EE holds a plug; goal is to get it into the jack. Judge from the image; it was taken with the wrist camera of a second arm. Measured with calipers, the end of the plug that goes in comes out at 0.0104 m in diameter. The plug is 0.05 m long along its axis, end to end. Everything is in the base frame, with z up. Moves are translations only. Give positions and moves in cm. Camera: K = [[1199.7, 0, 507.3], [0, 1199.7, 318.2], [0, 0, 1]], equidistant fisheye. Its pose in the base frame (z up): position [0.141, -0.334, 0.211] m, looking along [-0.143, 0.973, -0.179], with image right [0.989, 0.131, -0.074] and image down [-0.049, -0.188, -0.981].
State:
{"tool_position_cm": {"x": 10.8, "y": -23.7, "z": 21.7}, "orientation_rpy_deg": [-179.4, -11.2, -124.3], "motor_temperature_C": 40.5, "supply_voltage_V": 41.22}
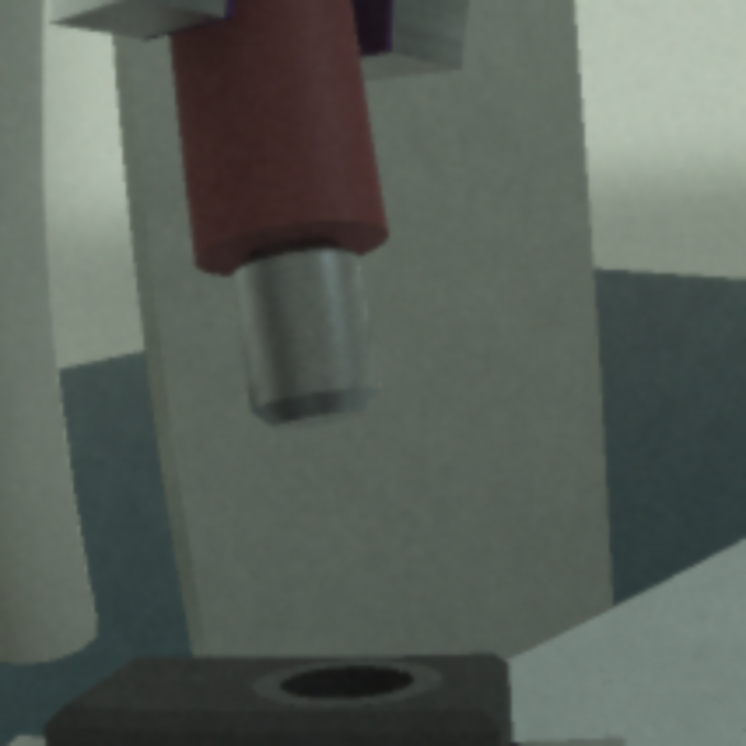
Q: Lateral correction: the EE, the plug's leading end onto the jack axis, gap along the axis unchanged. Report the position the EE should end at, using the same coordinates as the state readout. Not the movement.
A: {"x": 10.9, "y": -23.8, "z": 21.7}
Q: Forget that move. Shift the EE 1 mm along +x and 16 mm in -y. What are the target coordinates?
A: {"x": 10.9, "y": -25.3, "z": 21.7}
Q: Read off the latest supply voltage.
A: 41.22 V
